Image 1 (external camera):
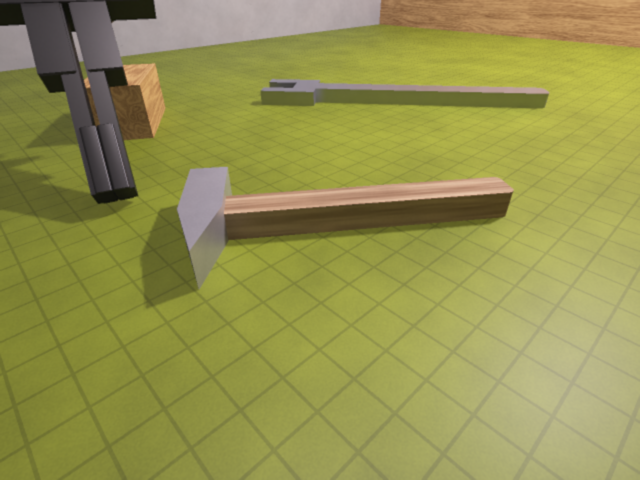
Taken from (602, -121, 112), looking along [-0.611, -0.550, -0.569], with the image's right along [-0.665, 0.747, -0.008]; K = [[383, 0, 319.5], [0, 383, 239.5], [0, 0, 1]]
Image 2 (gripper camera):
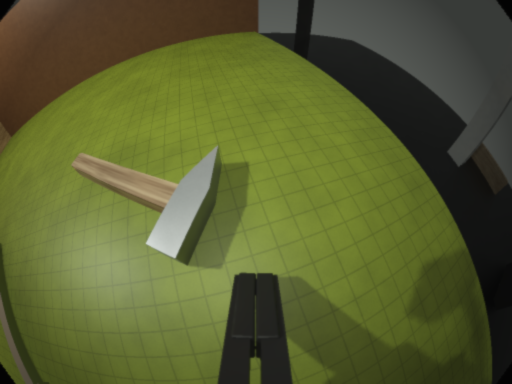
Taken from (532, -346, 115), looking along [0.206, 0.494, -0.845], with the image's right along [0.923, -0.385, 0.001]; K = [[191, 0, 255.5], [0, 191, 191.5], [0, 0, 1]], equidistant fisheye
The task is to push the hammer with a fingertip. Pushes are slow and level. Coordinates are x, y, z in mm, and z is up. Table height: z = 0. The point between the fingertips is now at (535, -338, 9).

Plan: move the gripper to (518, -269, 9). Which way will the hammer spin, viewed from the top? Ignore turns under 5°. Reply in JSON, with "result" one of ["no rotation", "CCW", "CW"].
{"result": "CCW"}

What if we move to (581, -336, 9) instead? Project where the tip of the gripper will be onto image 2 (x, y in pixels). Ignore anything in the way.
(326, 248)

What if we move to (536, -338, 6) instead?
(257, 285)
